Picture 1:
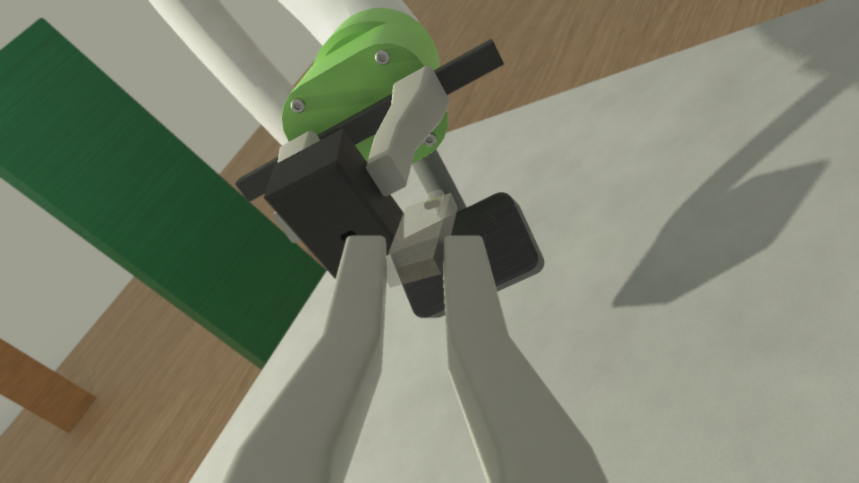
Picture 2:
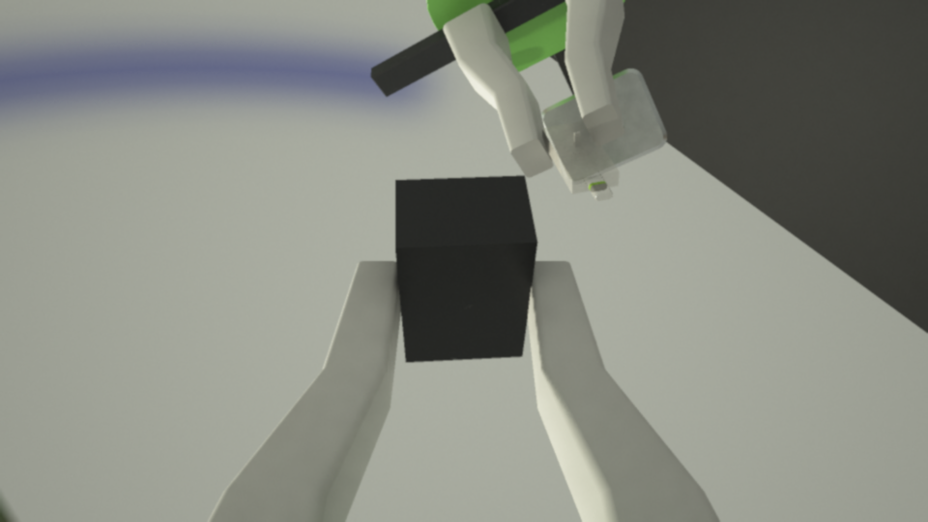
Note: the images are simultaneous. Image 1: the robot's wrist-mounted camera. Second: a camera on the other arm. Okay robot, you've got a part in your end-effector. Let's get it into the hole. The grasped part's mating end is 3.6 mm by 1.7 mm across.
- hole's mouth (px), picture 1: (348, 235)
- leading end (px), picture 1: (435, 194)
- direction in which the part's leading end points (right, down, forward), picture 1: [0.16, -0.55, 0.82]
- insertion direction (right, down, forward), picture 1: [-0.02, -0.62, 0.78]
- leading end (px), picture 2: (604, 196)
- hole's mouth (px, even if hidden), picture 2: (465, 221)
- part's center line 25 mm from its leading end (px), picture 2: (566, 136)
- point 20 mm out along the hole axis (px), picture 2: (458, 148)
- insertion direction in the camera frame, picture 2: [0.07, 0.74, -0.67]
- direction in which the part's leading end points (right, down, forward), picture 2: [0.19, 0.62, -0.76]
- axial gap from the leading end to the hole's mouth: 14 mm
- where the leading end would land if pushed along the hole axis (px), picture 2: (620, 248)
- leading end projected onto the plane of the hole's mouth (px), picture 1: (433, 158)
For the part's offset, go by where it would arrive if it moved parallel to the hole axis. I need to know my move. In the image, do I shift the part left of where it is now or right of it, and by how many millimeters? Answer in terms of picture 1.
Left of it, 19 mm
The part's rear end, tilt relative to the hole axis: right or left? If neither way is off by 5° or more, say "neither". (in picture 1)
left
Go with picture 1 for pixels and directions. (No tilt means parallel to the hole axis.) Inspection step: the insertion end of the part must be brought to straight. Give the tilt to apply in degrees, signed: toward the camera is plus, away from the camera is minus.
4°
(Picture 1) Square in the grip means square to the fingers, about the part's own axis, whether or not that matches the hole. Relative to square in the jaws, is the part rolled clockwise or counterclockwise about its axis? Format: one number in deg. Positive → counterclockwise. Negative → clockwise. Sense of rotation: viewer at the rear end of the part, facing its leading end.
25
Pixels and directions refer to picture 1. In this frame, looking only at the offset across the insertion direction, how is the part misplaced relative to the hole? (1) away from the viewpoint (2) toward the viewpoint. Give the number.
2
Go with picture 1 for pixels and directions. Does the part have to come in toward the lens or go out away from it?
out
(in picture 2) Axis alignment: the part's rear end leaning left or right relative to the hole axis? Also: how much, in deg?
left, 9°
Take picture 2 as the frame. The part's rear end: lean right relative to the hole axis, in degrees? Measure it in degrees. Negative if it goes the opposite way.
-9
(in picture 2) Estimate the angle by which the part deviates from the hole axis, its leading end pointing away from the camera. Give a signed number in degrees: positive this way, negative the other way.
-7
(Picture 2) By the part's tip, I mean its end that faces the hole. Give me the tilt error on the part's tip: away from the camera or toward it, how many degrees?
Toward the camera, 7°
